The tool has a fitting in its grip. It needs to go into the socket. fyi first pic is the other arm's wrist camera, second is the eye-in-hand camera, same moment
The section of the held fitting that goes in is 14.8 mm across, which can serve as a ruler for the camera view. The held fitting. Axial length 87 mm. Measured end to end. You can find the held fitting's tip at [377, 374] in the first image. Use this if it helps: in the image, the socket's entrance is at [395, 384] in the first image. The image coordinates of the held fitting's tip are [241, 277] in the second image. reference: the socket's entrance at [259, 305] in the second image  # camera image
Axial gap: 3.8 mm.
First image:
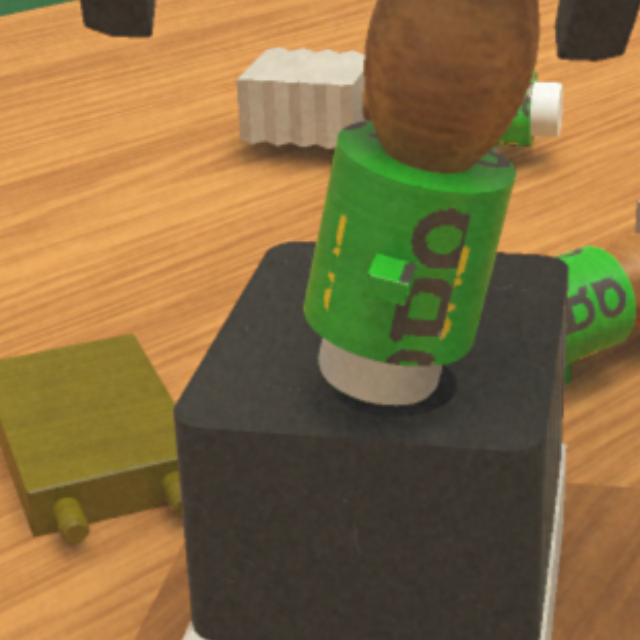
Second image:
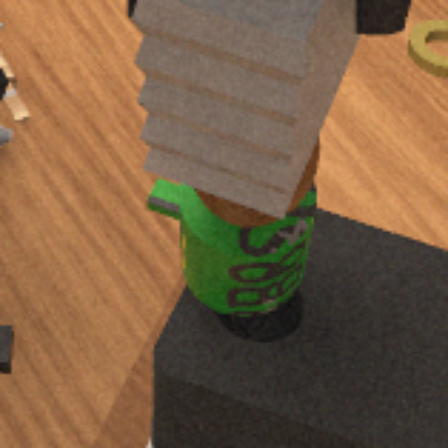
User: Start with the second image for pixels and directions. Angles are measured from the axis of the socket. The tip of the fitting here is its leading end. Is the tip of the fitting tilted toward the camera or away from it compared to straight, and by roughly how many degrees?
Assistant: Away from the camera, 12.3°
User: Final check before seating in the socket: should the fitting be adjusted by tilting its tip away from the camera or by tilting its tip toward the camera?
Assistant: It should be adjusted by tilting its tip 12.3° toward the camera.
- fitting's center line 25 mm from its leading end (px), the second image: [247, 207]
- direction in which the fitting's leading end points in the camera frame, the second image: [-0.08, 0.51, 0.86]
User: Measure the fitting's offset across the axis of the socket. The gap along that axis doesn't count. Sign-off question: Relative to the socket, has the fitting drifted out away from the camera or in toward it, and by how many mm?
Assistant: Out away from the camera, 2.5 mm
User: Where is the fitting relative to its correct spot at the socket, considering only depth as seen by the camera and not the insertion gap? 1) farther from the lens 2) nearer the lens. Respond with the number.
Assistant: 1
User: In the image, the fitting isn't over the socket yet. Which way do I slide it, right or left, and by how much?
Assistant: Right, 3.9 mm
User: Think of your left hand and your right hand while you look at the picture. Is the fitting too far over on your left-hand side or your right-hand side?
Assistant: It's too far over on the left-hand side.
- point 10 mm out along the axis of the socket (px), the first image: [394, 313]
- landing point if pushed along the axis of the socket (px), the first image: [377, 401]
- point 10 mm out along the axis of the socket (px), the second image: [265, 270]
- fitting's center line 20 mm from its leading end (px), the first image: [411, 225]
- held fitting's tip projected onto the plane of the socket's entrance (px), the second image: [239, 290]
